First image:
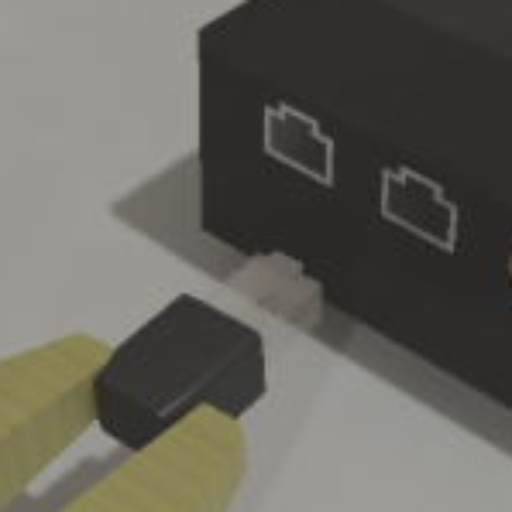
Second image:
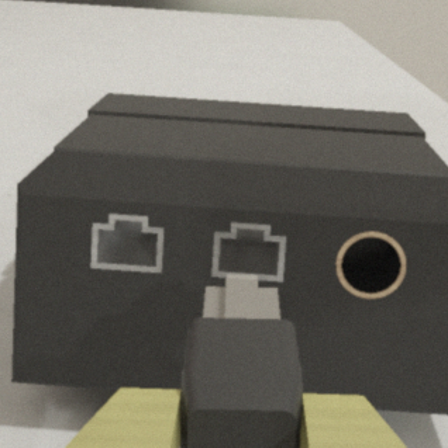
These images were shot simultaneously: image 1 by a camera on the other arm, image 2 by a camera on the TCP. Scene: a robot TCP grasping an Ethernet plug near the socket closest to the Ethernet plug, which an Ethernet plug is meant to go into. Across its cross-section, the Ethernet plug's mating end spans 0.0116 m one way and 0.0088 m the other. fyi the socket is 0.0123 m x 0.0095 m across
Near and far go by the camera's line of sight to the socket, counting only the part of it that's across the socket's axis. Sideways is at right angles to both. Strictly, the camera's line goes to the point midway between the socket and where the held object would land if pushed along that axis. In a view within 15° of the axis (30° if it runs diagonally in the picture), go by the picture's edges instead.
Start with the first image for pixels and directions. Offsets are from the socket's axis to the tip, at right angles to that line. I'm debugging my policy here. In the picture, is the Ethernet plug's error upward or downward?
Upward
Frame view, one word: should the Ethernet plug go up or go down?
down
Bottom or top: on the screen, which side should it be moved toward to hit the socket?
bottom
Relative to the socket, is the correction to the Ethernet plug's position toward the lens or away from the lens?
Away from the lens
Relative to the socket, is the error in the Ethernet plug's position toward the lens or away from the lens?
Toward the lens
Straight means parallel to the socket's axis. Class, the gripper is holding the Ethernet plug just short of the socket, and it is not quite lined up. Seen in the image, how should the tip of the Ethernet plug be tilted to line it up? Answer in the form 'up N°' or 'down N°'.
down 2.9°
